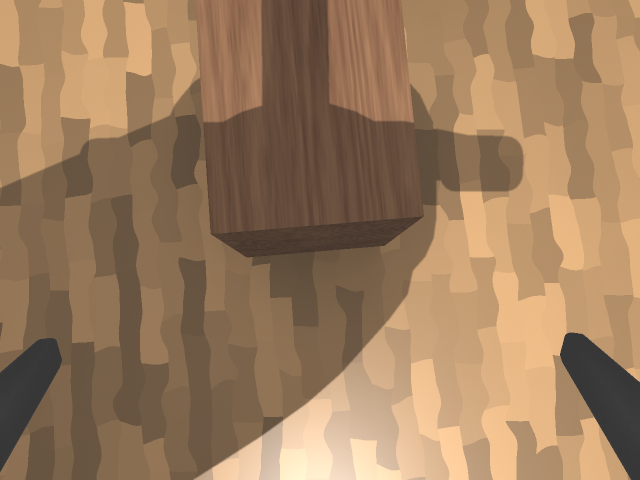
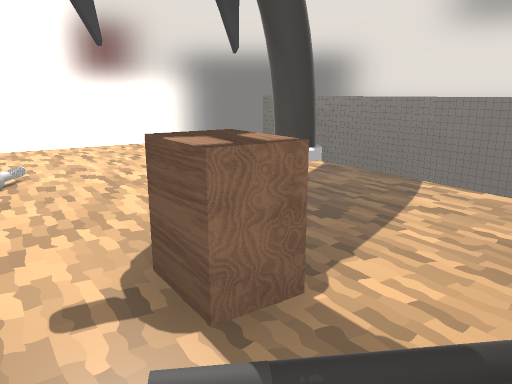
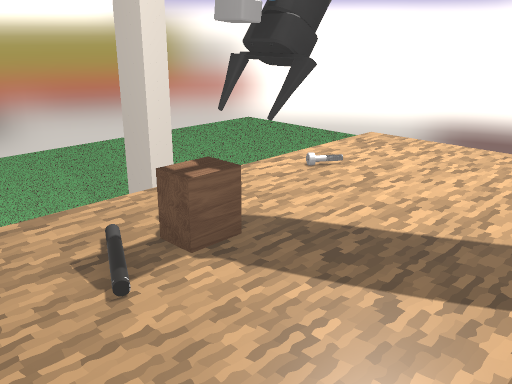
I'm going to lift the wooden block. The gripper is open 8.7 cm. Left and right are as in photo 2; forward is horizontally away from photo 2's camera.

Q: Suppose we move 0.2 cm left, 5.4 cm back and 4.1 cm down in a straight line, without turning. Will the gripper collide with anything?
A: No.
